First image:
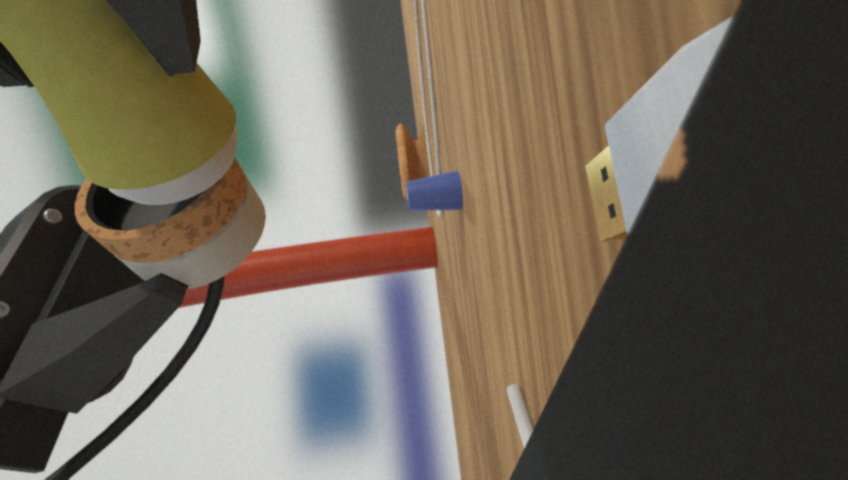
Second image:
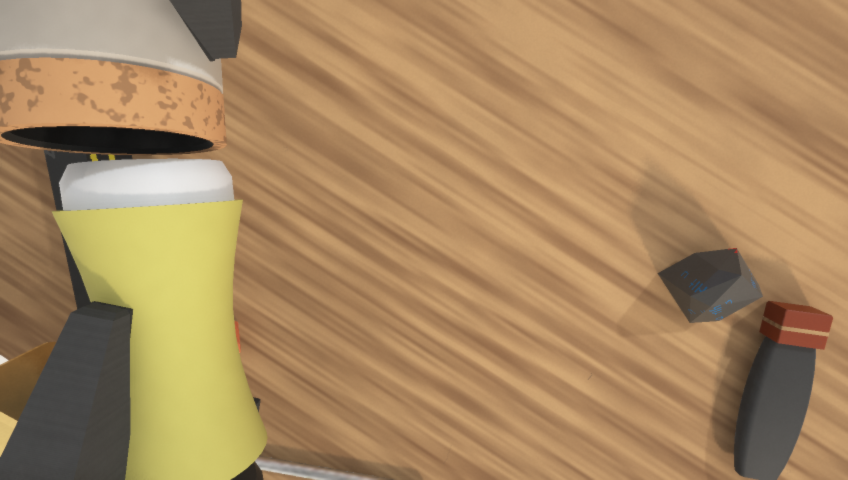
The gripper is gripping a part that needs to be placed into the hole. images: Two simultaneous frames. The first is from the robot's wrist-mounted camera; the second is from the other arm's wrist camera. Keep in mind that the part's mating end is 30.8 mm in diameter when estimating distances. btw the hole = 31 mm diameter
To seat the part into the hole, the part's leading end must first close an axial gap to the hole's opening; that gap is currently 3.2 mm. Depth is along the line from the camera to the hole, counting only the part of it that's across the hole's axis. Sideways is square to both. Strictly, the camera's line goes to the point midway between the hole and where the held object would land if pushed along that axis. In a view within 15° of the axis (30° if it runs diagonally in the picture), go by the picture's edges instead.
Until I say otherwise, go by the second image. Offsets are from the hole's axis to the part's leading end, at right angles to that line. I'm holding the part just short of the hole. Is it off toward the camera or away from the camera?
It's off away from the camera.
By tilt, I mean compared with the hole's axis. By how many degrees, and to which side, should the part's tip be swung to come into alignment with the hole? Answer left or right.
2 degrees, right
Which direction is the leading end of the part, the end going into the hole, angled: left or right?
left
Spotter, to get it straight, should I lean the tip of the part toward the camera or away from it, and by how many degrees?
Away from the camera, 2°
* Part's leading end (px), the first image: x=178, y=161
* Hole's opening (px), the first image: x=153, y=177
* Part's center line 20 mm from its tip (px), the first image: x=129, y=89
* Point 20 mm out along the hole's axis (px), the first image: x=96, y=110
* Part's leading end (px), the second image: x=150, y=163
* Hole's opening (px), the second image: x=118, y=142
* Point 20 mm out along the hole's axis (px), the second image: x=127, y=247
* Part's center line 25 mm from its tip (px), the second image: x=165, y=281
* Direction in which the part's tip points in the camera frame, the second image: [-0.05, -0.99, -0.12]
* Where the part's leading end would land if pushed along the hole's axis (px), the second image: x=149, y=148
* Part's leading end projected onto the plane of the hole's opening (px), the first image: x=185, y=171
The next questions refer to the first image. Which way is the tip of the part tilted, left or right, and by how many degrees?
Left, 3 degrees
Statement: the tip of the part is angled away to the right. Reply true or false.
false
